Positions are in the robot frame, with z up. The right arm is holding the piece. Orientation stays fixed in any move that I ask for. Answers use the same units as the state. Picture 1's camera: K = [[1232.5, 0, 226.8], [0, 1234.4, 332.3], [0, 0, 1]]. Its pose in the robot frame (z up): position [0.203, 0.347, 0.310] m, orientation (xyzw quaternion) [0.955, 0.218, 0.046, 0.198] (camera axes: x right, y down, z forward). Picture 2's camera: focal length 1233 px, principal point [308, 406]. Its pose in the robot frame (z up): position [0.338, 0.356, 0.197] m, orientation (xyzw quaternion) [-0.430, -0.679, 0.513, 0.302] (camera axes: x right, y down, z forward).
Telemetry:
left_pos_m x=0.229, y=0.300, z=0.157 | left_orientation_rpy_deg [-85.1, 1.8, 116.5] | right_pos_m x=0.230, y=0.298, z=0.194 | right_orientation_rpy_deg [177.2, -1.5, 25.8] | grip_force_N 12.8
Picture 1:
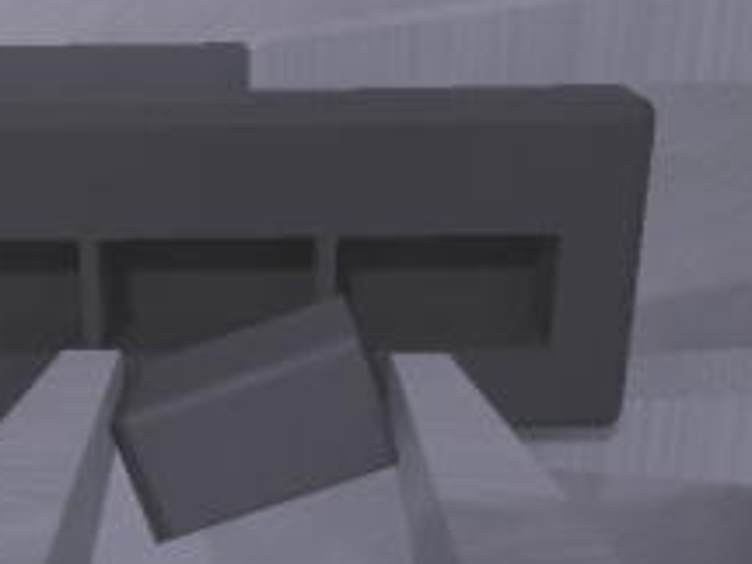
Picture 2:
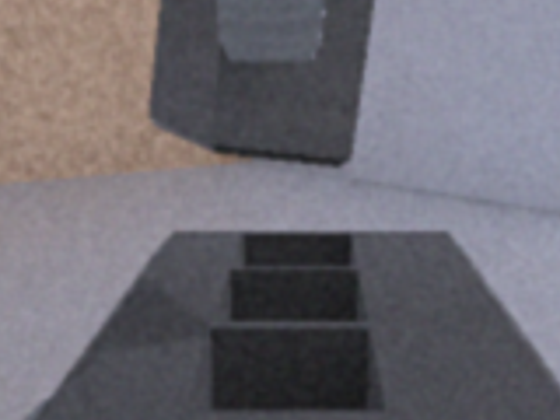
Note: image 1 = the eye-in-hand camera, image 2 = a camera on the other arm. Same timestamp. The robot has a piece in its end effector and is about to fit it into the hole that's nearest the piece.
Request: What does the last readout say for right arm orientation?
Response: [177.2, -1.5, 25.8]

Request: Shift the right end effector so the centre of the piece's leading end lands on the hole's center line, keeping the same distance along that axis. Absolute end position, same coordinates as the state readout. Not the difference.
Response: x=0.223, y=0.300, z=0.194
